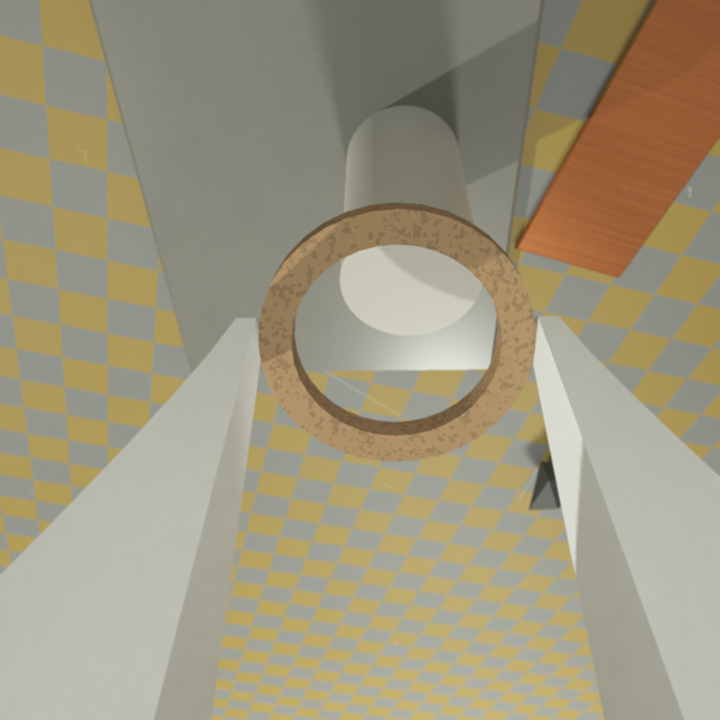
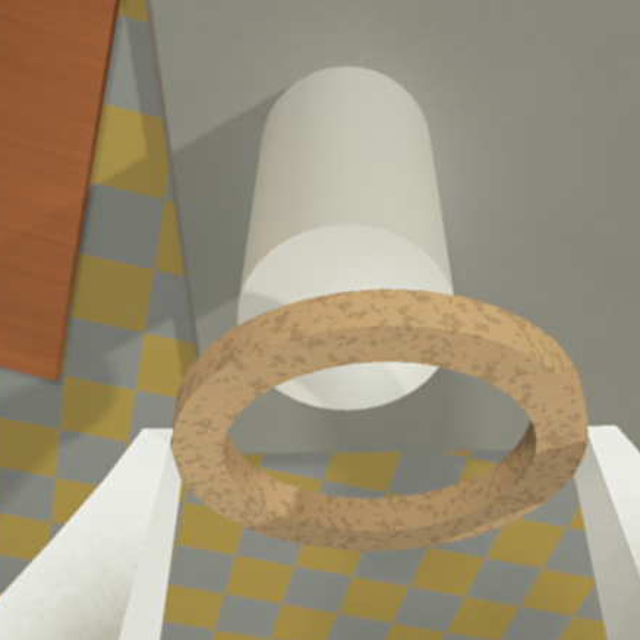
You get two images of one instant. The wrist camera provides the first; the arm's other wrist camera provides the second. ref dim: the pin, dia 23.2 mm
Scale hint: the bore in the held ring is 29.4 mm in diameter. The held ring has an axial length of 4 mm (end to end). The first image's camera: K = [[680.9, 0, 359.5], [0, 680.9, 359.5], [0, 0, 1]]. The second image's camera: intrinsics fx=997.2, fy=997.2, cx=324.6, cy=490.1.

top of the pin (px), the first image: (411, 281)
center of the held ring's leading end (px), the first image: (395, 335)
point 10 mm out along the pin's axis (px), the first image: (414, 320)
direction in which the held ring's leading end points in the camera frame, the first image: [0.03, -0.44, 0.90]
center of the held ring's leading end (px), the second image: (377, 422)
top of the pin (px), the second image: (346, 324)
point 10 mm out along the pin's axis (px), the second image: (346, 380)
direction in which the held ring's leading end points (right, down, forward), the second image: [0.00, -0.86, 0.50]
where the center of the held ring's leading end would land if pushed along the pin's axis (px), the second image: (373, 335)
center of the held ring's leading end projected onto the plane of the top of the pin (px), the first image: (393, 274)

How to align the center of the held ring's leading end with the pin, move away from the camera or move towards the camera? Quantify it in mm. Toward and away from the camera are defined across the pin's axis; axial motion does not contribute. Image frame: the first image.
away, 2 mm

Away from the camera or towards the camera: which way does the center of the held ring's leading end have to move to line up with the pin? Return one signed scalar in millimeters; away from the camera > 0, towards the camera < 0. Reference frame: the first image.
2

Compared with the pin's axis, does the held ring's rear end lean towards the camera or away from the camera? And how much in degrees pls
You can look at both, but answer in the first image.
towards, 17°

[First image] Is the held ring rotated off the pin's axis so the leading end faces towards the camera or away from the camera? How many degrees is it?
away, 17°

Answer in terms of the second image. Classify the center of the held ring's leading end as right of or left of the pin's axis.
right

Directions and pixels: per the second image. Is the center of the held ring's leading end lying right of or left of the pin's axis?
right

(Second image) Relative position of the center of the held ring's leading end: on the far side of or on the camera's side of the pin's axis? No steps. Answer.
far side

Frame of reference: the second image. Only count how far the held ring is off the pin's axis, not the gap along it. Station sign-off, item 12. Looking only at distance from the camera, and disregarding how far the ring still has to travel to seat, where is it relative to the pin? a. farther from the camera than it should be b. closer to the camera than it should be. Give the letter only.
a
